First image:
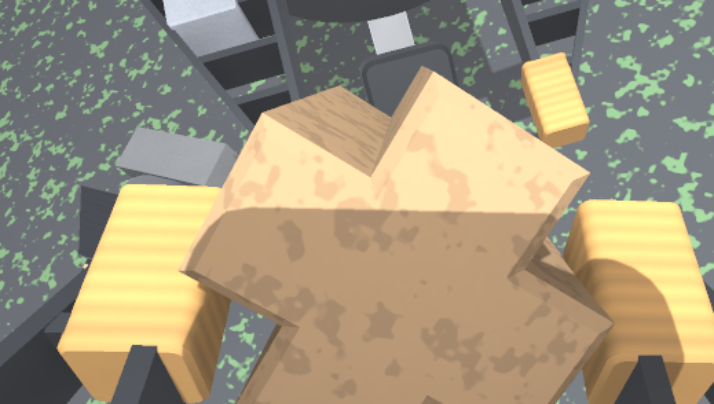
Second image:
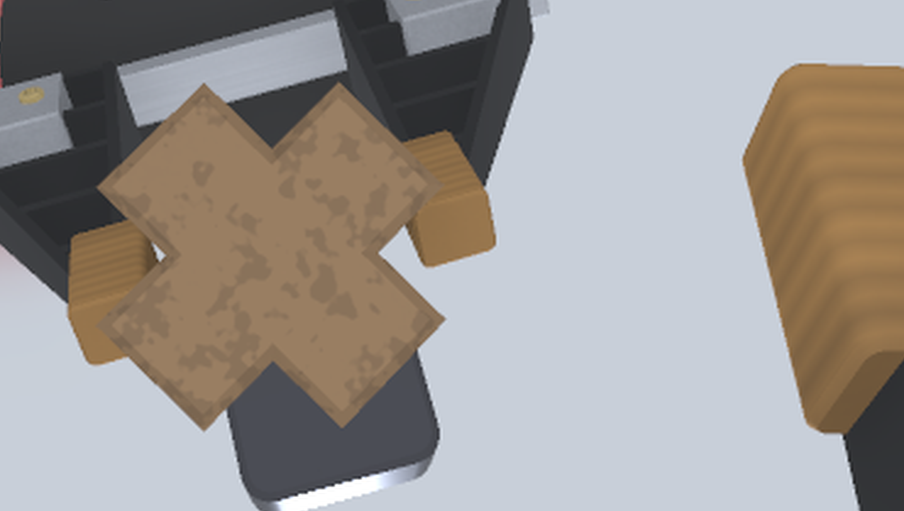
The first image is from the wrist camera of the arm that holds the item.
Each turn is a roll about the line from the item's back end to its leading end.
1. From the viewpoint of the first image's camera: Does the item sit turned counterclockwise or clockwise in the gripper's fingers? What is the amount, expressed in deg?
30 deg clockwise

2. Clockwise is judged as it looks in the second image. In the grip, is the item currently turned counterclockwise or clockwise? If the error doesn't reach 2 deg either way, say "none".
Counterclockwise

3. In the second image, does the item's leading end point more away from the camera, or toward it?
Toward

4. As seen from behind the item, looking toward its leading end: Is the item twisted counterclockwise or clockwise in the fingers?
Clockwise
